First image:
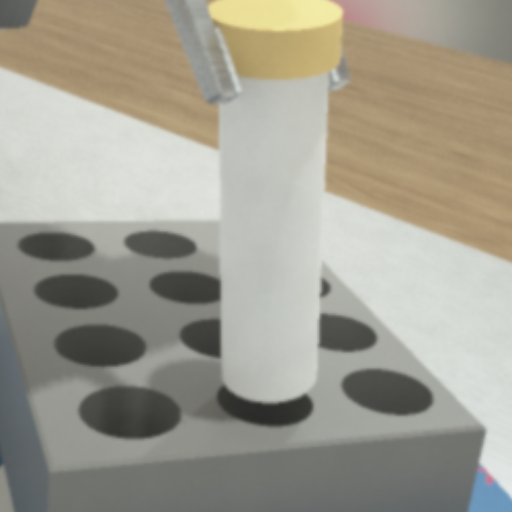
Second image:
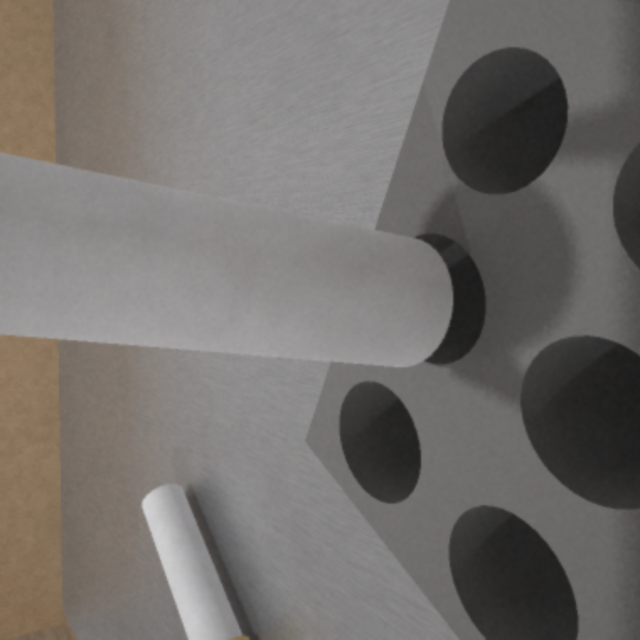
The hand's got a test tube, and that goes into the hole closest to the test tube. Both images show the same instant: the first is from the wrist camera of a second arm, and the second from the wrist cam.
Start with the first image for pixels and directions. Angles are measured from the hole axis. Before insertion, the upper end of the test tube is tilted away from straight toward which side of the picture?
Left
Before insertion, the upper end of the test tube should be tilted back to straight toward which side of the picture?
Right
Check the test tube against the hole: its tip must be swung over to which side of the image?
Left
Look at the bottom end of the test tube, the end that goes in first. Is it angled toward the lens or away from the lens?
away
